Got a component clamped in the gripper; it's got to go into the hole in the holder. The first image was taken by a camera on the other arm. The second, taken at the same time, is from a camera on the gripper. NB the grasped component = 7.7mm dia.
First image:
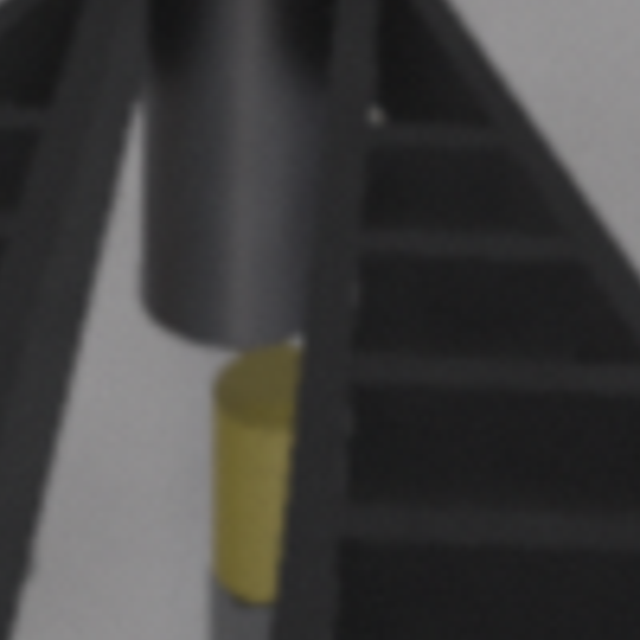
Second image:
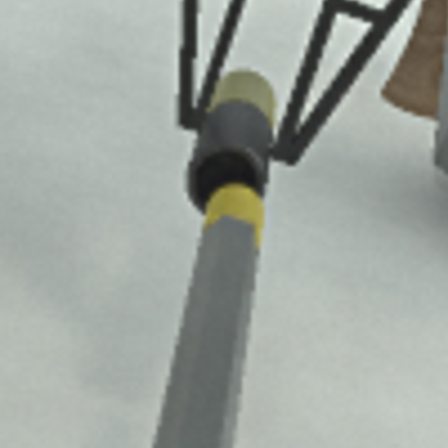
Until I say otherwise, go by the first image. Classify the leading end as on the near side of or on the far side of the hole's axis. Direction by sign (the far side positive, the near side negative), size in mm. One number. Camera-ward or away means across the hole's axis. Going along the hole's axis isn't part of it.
1.8

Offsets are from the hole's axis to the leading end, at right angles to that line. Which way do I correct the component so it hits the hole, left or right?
left

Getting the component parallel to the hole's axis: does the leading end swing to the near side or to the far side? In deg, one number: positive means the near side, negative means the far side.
-4

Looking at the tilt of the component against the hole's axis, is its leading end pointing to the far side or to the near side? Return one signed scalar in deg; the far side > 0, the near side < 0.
-4
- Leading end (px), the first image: x=277, y=373
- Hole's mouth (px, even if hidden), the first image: x=237, y=297
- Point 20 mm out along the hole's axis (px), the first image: x=228, y=595
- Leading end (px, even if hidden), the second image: x=236, y=211
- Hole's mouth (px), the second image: x=226, y=182
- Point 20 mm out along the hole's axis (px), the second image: x=219, y=214
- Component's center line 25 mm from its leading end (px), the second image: x=225, y=269
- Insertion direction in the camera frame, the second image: [-0.04, -0.25, 0.97]
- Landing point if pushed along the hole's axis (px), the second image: x=237, y=201
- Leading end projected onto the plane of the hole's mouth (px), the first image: x=280, y=279

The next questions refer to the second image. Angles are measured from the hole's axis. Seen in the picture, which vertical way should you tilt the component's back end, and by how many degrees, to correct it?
Up, 4°

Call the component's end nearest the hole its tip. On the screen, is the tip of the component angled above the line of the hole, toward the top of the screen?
Yes
